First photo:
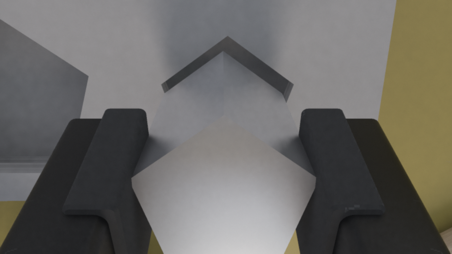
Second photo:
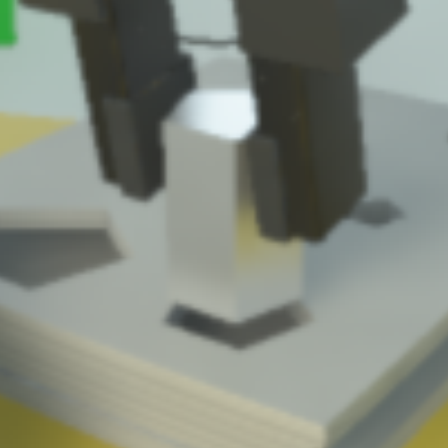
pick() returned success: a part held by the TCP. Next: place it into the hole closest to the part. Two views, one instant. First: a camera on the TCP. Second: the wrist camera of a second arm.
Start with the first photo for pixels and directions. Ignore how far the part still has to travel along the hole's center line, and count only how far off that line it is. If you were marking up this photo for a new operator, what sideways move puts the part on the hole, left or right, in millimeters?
Right, 1.2 mm
